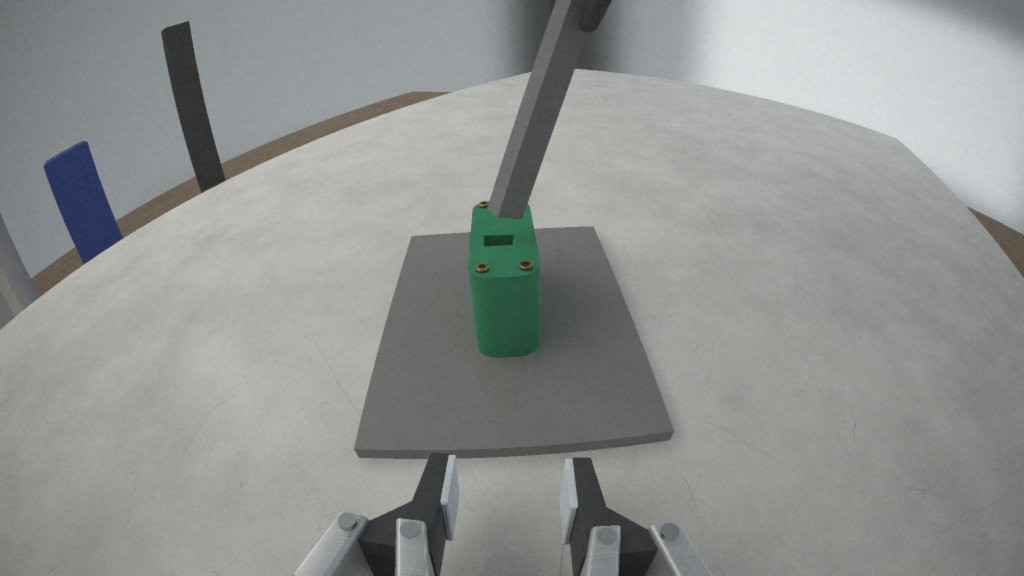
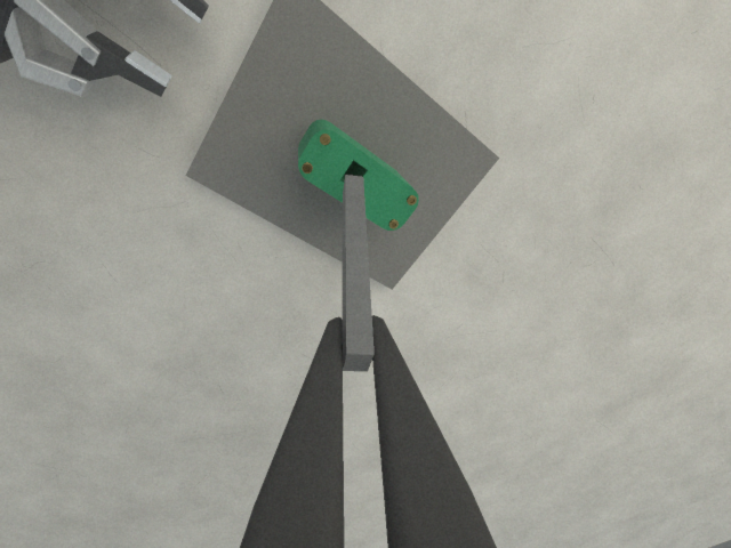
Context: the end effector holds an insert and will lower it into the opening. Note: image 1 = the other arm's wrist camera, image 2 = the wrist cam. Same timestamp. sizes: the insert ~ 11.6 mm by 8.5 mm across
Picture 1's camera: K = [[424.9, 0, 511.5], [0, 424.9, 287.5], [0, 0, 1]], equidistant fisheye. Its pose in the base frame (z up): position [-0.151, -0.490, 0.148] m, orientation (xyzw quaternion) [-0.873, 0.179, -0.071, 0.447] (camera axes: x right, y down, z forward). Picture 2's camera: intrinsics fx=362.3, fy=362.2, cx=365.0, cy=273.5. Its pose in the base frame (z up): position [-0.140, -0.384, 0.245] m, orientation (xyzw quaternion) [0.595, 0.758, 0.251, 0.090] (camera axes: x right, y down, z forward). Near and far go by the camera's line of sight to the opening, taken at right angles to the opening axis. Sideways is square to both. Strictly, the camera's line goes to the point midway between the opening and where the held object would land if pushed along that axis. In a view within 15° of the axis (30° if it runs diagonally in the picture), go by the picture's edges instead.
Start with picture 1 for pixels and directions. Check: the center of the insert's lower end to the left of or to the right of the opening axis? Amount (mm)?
2.8 mm right

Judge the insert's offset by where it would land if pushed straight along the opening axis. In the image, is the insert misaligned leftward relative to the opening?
No
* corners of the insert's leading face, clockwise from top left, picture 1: (487, 208), (511, 210), (522, 219), (497, 217)
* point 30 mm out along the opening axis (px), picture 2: (363, 192)

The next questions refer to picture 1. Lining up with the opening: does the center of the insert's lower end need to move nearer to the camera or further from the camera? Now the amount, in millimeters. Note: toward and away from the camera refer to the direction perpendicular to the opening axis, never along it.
0.7 mm further
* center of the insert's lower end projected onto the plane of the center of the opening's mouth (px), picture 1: (505, 240)
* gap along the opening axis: 11.9 mm
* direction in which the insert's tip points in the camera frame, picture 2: [-0.04, -0.76, 0.65]
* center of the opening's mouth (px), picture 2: (353, 175)
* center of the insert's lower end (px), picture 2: (352, 185)

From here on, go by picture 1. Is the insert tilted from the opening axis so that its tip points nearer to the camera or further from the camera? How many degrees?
6° nearer

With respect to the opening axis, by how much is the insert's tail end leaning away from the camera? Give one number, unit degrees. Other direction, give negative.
6
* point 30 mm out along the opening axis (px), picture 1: (495, 170)
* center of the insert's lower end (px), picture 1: (504, 214)
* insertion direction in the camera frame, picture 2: [-0.16, -0.49, 0.86]
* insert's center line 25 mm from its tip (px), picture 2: (353, 220)

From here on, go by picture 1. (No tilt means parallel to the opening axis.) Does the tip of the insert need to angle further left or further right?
Further right

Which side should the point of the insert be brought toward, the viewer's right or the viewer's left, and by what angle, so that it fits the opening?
The viewer's right, 20°
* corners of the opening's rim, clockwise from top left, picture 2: (353, 160), (367, 170), (354, 189), (340, 180)
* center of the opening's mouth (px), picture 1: (499, 239)
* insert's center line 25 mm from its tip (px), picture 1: (524, 154)
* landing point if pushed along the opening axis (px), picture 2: (349, 179)

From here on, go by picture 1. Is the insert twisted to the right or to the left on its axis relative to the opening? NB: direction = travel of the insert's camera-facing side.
right

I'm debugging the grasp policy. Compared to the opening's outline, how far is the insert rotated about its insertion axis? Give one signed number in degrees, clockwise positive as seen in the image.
-28°

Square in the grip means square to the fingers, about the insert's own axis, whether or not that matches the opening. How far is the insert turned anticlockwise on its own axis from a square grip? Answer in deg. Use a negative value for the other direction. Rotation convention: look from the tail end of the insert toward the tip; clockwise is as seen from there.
-10

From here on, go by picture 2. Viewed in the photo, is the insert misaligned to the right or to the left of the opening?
Left

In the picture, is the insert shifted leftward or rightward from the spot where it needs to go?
It's shifted leftward.
